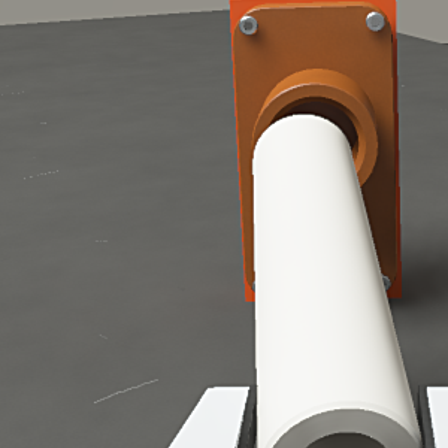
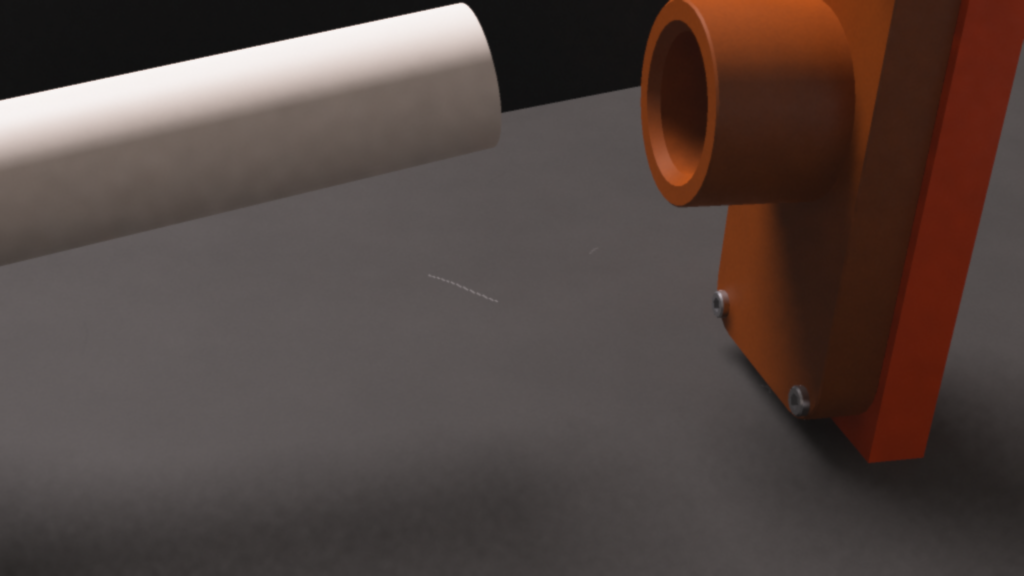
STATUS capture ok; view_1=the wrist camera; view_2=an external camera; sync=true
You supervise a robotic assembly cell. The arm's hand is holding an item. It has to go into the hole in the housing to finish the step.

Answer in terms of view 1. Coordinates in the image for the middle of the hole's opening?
(315, 145)
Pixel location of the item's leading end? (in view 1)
(302, 160)
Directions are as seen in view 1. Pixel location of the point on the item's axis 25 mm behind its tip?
(308, 204)
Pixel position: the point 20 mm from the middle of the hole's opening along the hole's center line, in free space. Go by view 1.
(312, 162)
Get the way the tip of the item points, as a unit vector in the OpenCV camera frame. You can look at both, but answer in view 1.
[-0.10, -0.36, 0.93]
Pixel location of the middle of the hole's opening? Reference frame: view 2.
(675, 103)
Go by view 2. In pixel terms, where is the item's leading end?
(475, 76)
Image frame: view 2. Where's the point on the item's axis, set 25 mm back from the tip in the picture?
(338, 107)
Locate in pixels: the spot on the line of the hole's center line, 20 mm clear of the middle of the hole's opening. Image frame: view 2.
(571, 106)
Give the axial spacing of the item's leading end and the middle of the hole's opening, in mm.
37.6
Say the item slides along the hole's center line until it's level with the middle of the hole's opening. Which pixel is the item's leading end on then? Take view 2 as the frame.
(675, 72)
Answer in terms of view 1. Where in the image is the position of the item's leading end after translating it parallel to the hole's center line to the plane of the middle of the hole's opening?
(308, 128)
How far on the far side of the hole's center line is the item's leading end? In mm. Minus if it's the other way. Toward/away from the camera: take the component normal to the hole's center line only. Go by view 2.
-0.2
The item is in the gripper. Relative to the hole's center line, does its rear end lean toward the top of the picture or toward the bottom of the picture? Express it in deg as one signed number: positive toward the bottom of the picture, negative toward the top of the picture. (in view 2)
11
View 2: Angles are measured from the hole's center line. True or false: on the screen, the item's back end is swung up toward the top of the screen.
False
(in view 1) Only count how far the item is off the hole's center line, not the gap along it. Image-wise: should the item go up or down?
Down
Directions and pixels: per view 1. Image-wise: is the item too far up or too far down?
Too far up
